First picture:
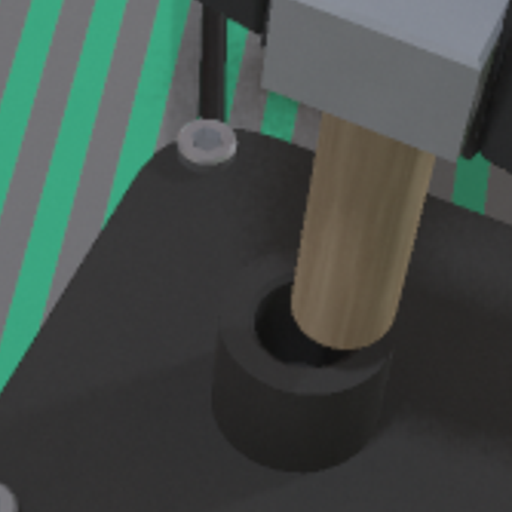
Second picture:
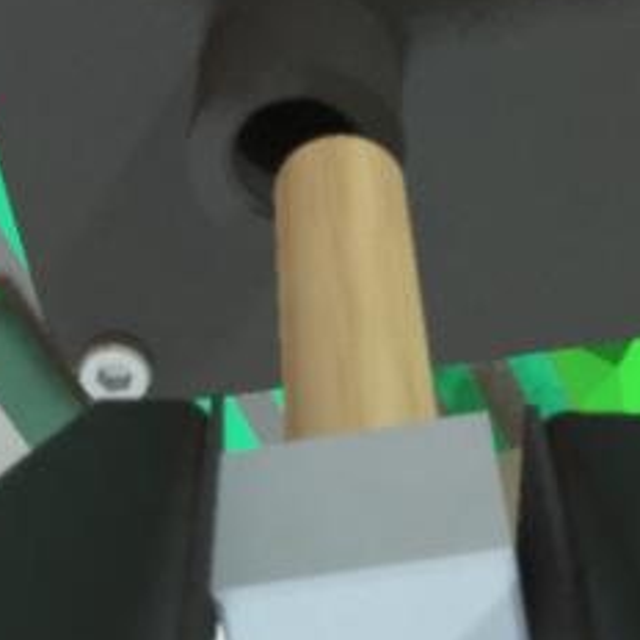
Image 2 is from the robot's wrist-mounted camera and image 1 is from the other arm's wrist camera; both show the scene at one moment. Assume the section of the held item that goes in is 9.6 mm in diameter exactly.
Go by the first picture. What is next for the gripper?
Tilt the held item's tail end 4 degrees to the far side, pivoting on its tip. Shift the held item 3.0 mm left and 1.1 mm to the far side. Then push it straight in.
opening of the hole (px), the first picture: [307, 319]
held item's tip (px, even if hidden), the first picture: [342, 307]
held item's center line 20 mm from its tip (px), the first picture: [369, 181]
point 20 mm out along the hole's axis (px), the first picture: [328, 186]
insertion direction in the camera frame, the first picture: [-0.01, 0.55, 0.83]
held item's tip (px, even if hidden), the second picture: [338, 187]
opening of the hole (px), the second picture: [296, 161]
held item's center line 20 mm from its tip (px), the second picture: [354, 352]
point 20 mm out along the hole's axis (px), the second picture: [293, 306]
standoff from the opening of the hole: 4.4 mm
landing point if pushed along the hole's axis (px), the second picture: [338, 158]
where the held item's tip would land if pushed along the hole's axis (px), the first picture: [337, 334]

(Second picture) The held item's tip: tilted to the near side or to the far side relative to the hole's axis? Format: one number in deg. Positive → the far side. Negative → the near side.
-3

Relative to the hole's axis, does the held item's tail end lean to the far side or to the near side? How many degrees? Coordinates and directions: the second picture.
3 degrees to the far side
